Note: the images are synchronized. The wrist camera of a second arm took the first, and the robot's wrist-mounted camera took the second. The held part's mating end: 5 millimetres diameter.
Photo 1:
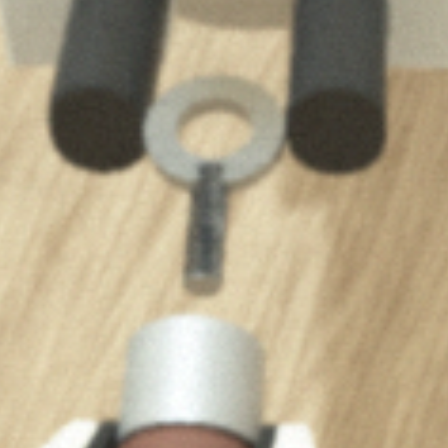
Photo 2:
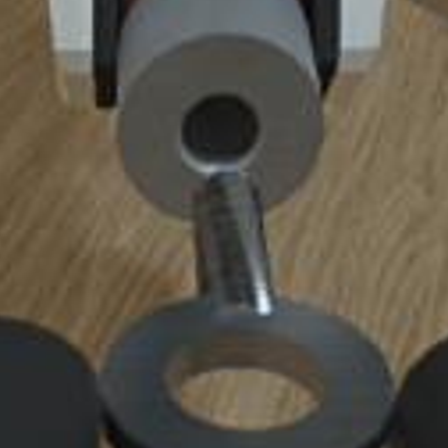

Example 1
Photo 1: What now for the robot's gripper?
It's lined up and straight, so guide it straight in.
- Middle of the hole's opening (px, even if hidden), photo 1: [196, 353]
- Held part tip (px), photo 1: [202, 287]
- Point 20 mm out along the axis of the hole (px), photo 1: [208, 212]
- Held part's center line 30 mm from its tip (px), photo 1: [219, 92]
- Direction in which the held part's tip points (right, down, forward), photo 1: [-0.03, 0.89, -0.45]
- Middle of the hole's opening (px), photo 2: [220, 134]
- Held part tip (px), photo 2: [226, 197]
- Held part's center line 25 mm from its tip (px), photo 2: [246, 417]
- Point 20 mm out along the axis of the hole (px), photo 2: [233, 282]
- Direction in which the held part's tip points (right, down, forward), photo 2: [0.03, -0.70, 0.71]
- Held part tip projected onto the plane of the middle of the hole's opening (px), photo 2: [220, 134]
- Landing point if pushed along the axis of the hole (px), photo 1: [196, 353]
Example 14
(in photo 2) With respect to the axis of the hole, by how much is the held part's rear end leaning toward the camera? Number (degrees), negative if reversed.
0
